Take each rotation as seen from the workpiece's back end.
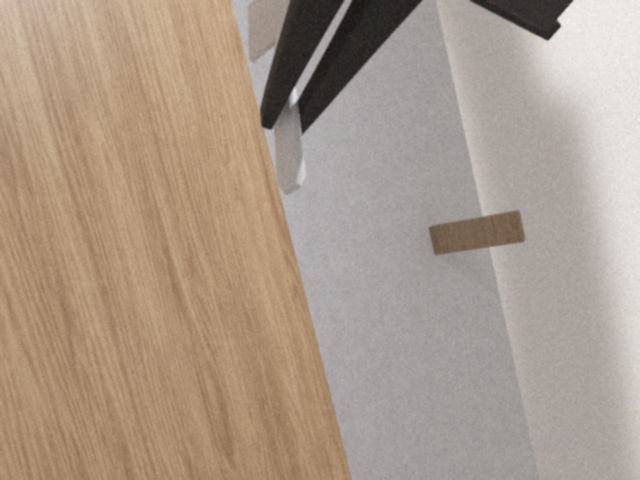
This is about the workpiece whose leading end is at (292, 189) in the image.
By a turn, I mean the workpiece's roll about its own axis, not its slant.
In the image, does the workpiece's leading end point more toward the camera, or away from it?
toward
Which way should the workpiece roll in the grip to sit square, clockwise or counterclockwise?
clockwise
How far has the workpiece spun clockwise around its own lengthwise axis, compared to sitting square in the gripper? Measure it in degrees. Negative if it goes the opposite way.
-24
